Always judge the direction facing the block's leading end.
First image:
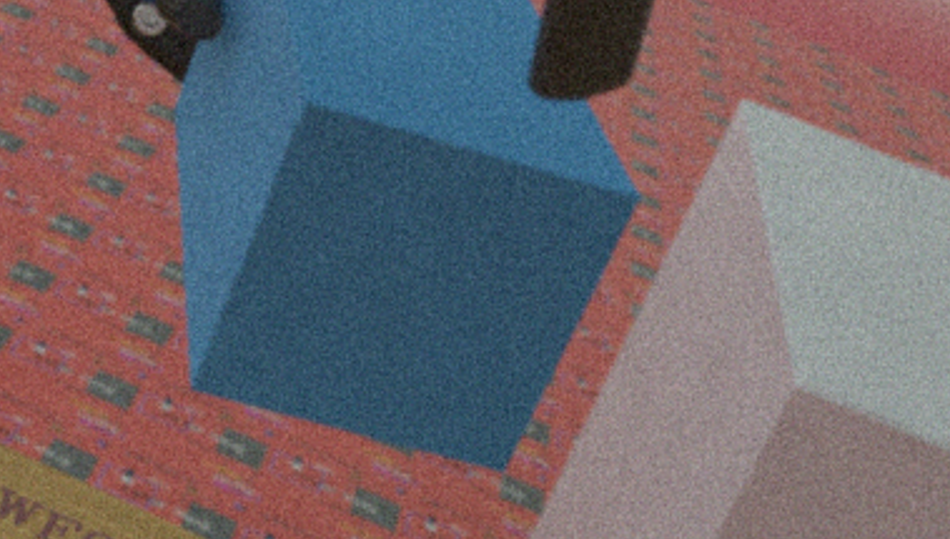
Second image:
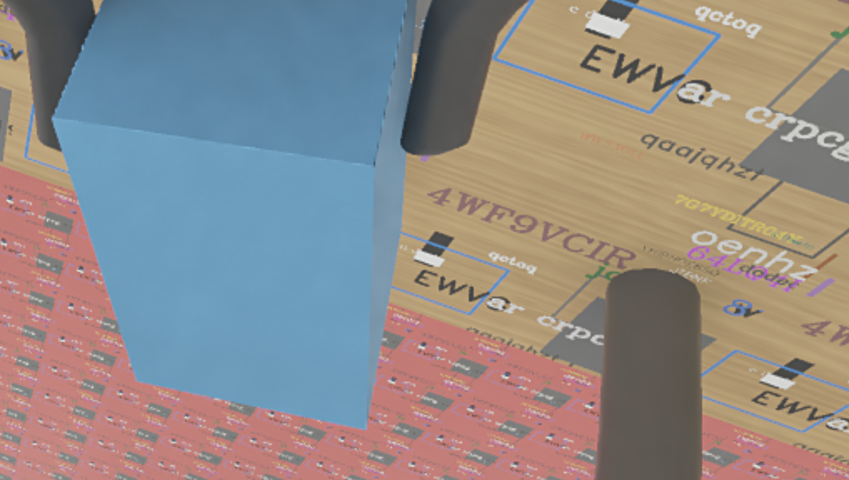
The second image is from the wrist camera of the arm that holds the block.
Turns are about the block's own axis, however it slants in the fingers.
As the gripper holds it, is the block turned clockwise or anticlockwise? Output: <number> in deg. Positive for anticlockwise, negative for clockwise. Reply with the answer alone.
16

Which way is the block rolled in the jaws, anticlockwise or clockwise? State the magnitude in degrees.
anticlockwise, 16 degrees
